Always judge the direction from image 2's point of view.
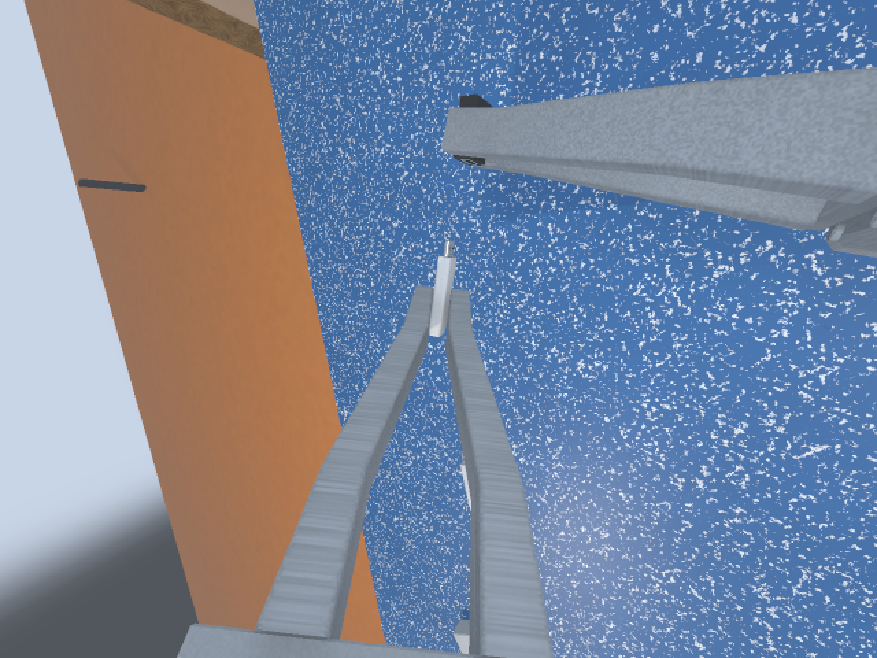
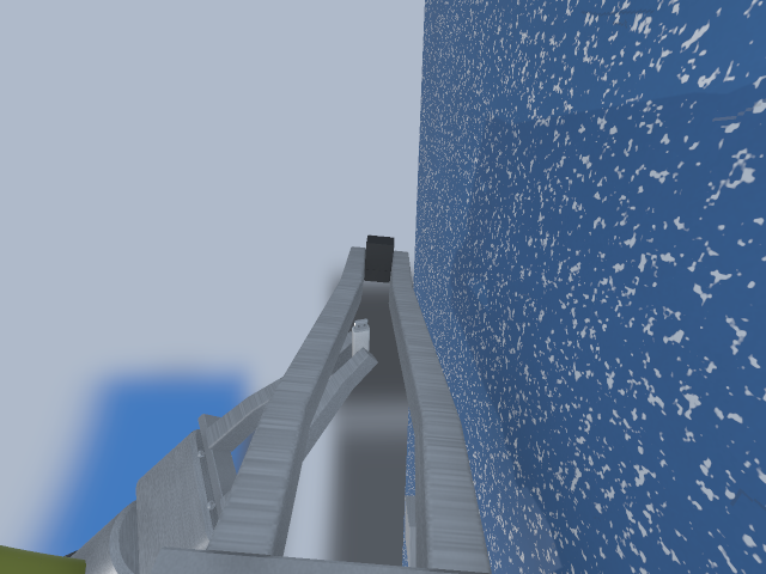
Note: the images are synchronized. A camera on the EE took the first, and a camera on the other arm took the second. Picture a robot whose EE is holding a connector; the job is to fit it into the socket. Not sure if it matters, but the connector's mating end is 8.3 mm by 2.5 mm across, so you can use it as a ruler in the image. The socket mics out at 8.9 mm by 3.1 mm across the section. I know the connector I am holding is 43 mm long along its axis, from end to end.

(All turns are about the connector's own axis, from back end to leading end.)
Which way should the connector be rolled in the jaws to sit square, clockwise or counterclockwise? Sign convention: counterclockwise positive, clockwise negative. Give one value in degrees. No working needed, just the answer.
17
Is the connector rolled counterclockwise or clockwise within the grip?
clockwise
